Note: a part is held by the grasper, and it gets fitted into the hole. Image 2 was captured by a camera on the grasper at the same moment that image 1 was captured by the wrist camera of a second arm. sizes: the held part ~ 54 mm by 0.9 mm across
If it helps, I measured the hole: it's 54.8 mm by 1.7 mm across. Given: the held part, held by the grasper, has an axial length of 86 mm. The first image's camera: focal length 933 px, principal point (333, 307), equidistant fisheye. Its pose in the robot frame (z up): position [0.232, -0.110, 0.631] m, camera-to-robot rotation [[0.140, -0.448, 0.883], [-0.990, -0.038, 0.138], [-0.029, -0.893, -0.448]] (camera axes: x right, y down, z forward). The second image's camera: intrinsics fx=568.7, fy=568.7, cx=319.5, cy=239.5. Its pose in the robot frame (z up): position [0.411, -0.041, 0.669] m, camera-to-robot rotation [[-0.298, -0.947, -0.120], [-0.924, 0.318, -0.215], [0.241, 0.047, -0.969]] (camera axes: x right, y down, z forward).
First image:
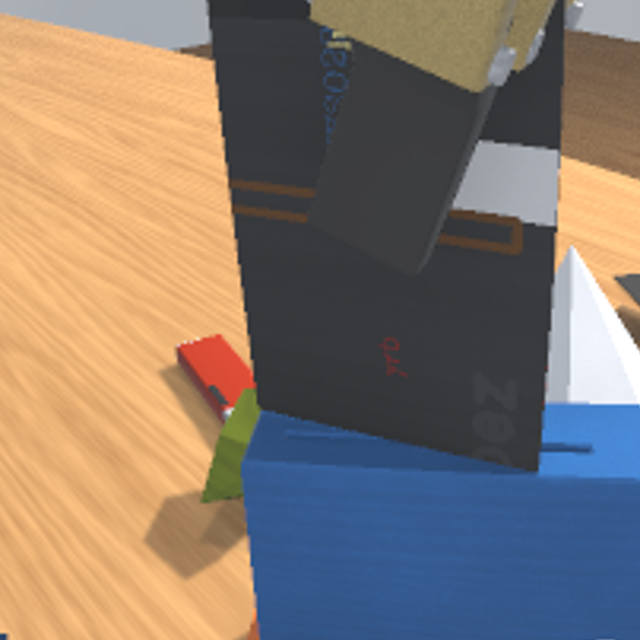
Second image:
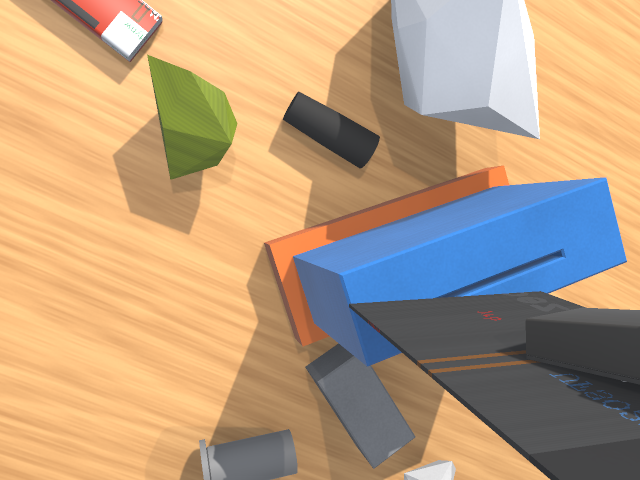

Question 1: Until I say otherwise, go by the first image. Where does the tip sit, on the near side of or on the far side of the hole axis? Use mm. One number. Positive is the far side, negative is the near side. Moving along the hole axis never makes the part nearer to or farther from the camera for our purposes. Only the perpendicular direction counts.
0.4

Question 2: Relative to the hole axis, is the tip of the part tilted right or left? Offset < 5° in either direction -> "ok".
ok

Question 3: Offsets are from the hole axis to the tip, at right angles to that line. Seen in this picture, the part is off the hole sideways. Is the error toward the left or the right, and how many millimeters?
Toward the left, 8.2 mm

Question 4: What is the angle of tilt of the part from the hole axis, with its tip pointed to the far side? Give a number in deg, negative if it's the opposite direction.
5

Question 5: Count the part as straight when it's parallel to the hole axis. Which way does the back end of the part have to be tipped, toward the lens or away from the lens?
Away from the lens

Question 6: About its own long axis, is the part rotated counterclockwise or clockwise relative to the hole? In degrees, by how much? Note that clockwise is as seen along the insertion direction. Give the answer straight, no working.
16° clockwise

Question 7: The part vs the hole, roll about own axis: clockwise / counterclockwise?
Clockwise
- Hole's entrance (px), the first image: (437, 442)
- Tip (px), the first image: (391, 439)
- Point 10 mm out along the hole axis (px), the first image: (439, 395)
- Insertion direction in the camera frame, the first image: [0.03, 0.89, 0.45]
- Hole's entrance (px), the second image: (476, 287)
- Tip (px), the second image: (448, 298)
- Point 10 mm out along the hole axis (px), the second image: (496, 292)
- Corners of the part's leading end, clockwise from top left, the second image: (354, 303), (535, 291), (535, 294), (354, 306)
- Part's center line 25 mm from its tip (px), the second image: (502, 326)
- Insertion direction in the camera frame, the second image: [-0.24, -0.05, 0.97]
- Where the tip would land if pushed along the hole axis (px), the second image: (448, 298)
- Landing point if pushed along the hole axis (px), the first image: (391, 440)

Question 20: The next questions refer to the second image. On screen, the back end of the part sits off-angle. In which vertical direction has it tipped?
Down
